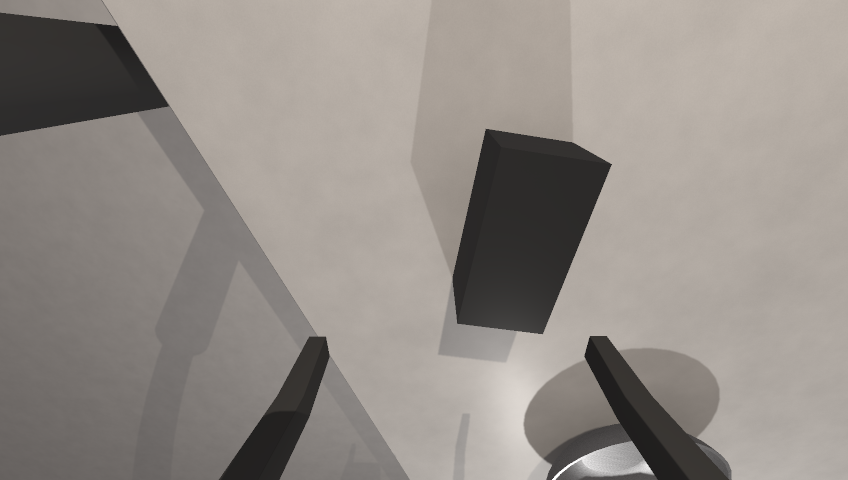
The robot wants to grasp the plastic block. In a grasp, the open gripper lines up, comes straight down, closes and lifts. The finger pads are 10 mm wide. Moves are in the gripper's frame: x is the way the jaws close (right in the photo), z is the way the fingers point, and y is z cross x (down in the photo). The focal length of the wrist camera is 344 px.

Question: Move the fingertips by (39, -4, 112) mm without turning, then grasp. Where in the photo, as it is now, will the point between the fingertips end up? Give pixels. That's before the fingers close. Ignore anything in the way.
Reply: (504, 216)

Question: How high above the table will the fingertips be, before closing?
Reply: 34 mm

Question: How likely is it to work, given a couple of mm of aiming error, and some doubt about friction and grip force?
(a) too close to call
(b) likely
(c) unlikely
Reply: b

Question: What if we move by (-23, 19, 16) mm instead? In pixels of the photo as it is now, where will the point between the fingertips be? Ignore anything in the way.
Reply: (401, 351)

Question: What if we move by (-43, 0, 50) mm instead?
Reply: (364, 273)

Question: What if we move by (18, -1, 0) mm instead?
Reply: (503, 345)

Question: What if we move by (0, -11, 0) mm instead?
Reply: (457, 324)

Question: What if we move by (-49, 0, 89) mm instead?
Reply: (365, 238)

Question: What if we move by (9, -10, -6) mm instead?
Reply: (484, 336)

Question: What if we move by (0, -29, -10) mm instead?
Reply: (461, 300)

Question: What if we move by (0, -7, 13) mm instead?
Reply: (454, 309)
